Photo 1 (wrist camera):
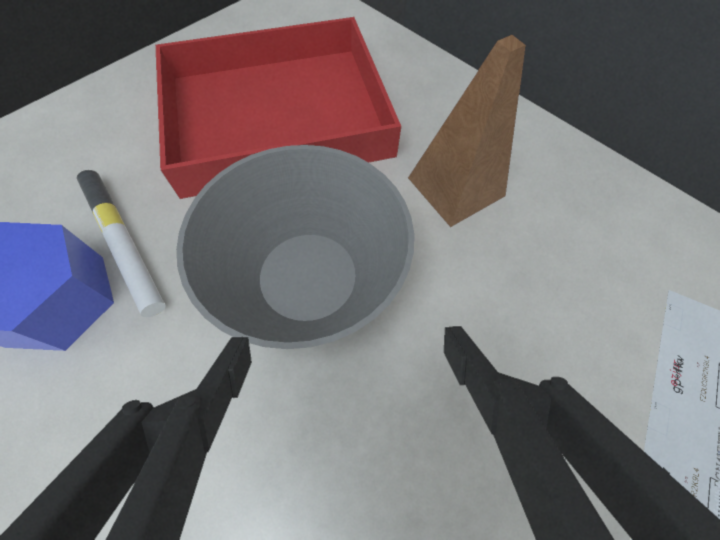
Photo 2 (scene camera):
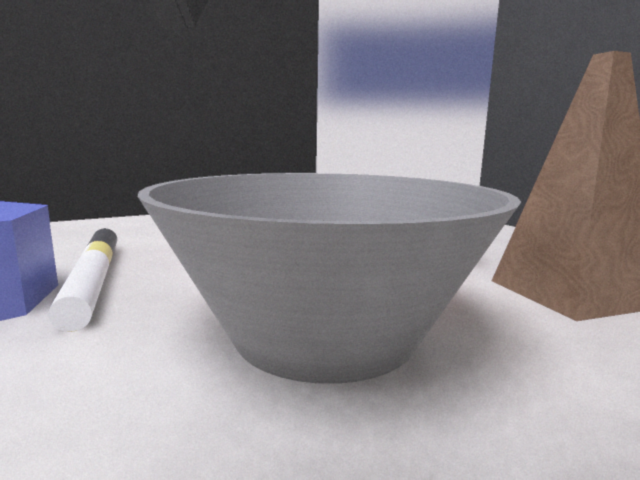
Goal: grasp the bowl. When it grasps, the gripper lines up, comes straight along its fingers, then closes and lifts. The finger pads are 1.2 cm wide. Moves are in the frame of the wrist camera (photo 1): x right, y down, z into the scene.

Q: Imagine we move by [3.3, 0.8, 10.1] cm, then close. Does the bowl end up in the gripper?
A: No.

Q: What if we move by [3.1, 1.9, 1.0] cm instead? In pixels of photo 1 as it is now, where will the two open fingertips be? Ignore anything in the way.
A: [331, 388] and [510, 378]

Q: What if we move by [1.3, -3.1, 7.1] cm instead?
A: [308, 270] and [438, 264]

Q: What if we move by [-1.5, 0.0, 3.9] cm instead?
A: [243, 333] and [397, 325]

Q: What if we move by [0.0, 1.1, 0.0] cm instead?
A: [250, 376] and [443, 365]
